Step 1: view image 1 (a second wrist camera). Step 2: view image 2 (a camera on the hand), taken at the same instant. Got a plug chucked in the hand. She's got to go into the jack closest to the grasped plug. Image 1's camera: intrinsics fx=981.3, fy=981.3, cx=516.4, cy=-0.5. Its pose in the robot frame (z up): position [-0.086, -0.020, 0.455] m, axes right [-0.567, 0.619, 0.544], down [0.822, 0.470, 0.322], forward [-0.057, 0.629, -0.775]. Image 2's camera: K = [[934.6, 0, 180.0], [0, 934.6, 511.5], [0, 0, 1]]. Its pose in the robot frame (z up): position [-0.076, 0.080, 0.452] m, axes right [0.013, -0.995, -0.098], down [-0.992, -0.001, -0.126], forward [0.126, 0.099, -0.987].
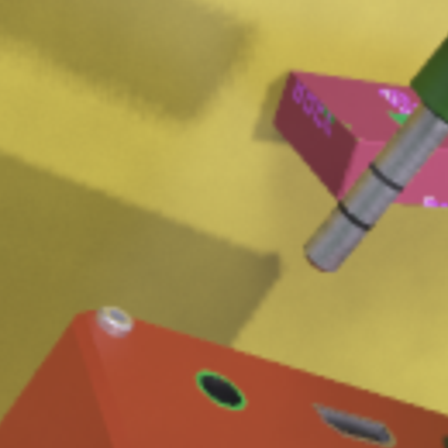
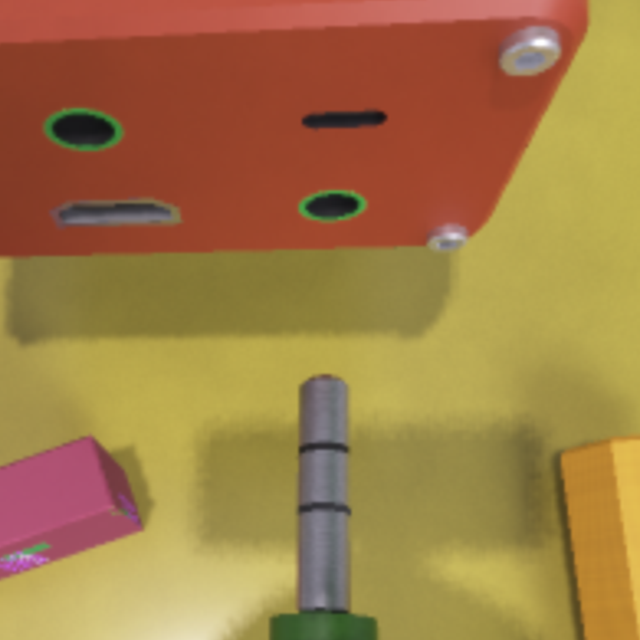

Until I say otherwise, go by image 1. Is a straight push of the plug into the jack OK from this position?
Not yet. Tilt the plug's tail end 4 degrees to the left and 4 degrees further from the camera, pivoting on its tip. Move the plug 0.9 mm to the left and 0.8 mm nearer to the camera. Then slide it straight in.
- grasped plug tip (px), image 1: [316, 262]
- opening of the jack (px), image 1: [220, 390]
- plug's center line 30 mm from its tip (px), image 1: [442, 108]
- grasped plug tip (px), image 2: [324, 381]
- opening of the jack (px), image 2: [332, 206]
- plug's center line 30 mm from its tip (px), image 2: [323, 619]
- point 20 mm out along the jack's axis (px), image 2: [333, 357]
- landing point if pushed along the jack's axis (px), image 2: [323, 206]
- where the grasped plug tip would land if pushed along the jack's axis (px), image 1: [227, 391]
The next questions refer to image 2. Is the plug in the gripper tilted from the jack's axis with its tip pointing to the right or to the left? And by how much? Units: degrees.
0 degrees
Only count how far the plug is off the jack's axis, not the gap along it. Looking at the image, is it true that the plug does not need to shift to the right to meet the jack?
No
